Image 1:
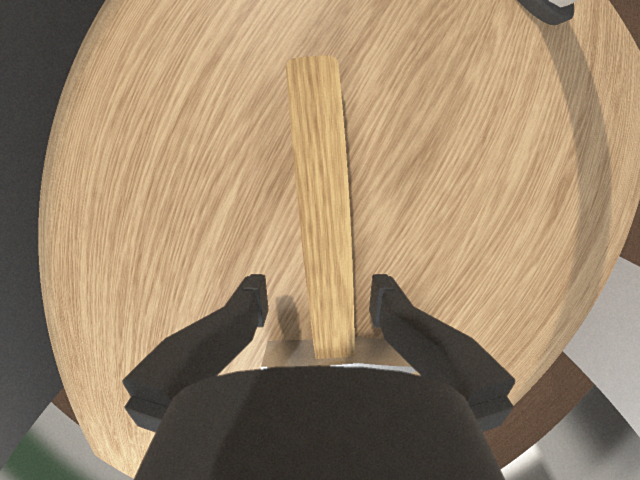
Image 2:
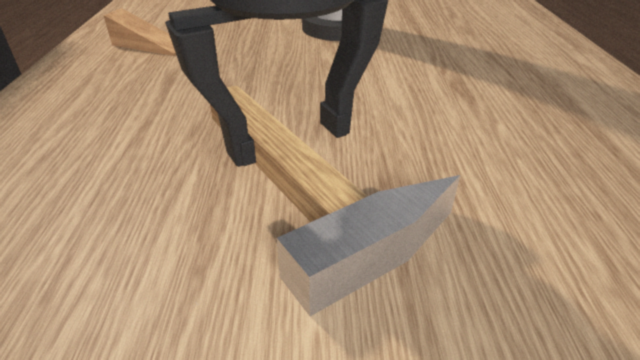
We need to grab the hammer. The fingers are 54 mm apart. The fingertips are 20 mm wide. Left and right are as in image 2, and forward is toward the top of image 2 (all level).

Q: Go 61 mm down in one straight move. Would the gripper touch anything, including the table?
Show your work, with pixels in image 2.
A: Path of the gripper's tip: (290, 141) to (293, 213)
Height above the table: 38 mm to -22 mm
After 38 mm, a finger hits the table at (328, 167).
Answer: Yes
